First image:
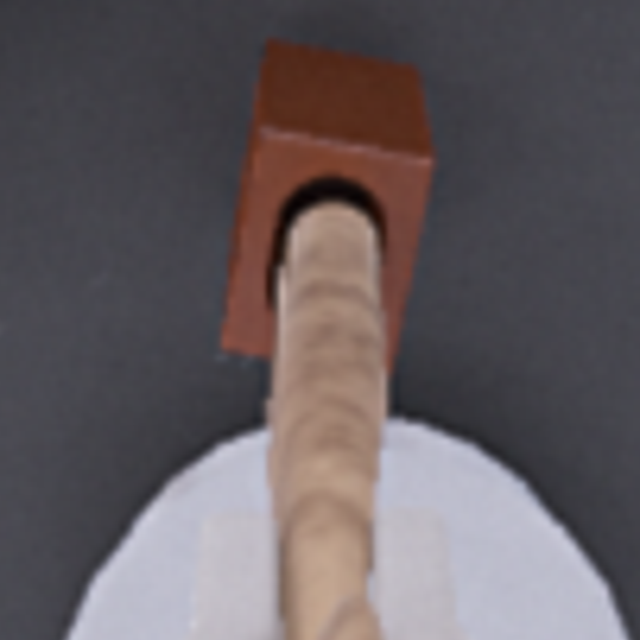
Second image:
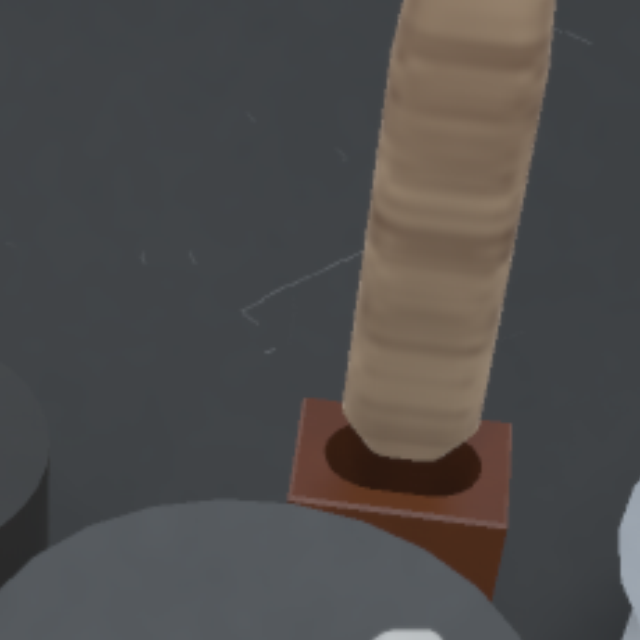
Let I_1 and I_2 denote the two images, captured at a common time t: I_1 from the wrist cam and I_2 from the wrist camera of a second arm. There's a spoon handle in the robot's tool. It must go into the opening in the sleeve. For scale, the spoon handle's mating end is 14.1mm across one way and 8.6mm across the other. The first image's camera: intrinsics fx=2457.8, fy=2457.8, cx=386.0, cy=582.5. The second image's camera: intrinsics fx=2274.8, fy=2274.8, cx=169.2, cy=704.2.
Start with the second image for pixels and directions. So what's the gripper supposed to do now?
It's lined up and straight, so slide it straight in.
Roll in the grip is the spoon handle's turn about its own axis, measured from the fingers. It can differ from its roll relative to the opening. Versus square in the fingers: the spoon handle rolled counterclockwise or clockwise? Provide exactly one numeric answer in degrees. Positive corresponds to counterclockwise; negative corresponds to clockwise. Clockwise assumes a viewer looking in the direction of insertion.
-12
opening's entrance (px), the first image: (326, 257)
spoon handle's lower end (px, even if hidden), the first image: (327, 264)
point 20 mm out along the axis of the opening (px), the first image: (327, 325)
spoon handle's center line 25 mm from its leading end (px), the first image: (326, 352)
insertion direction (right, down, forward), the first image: [-0.03, -0.42, 0.90]
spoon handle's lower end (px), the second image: (406, 442)
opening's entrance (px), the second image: (403, 458)
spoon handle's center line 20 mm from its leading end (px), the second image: (432, 285)
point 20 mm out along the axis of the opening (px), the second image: (429, 302)
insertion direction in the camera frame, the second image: [-0.05, 0.69, 0.72]
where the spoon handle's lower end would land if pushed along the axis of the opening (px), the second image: (403, 457)
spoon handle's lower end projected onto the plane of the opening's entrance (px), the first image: (327, 258)
